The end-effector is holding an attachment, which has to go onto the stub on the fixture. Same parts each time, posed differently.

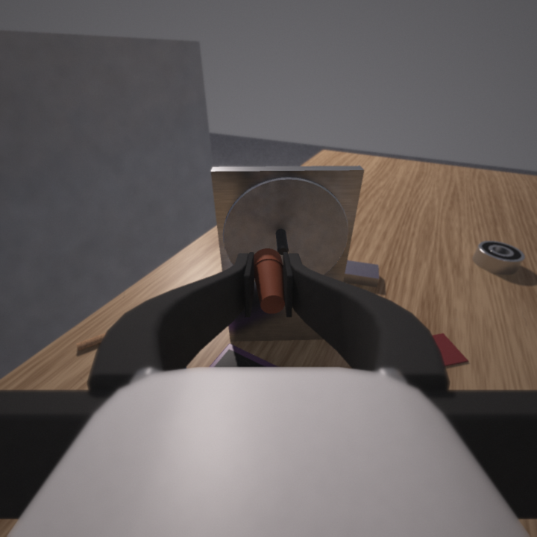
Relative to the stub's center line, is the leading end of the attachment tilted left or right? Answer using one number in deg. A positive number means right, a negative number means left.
-3.1
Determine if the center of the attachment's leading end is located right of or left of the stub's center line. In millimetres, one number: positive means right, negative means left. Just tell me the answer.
-8.8

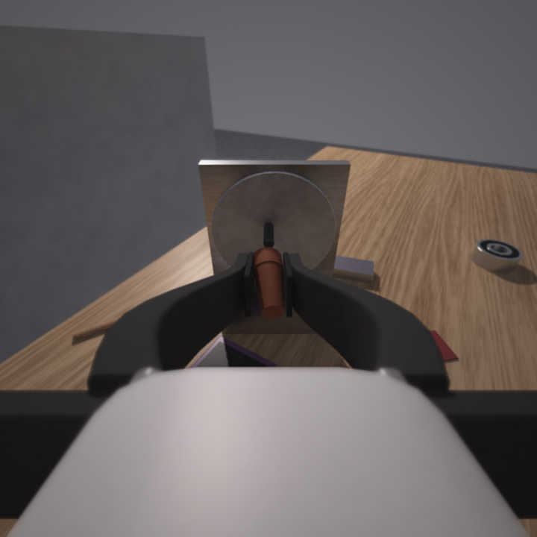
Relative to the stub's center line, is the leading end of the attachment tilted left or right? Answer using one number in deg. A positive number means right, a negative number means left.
-5.4
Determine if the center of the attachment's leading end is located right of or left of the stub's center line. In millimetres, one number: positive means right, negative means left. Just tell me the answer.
-1.2

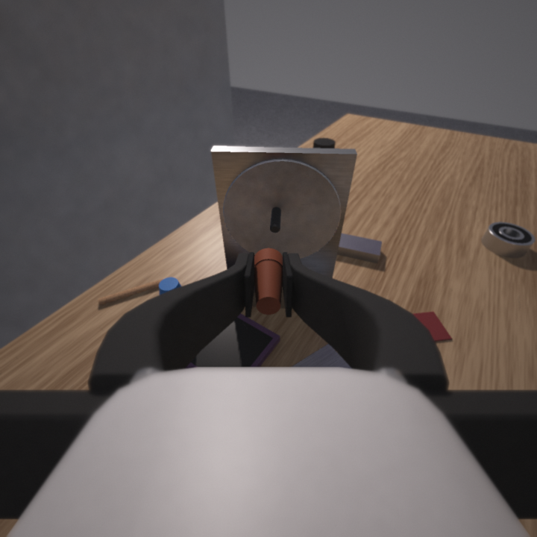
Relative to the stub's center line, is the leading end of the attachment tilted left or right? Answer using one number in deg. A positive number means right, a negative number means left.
-3.1
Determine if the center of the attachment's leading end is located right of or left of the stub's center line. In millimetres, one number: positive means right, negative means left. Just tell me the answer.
-2.0
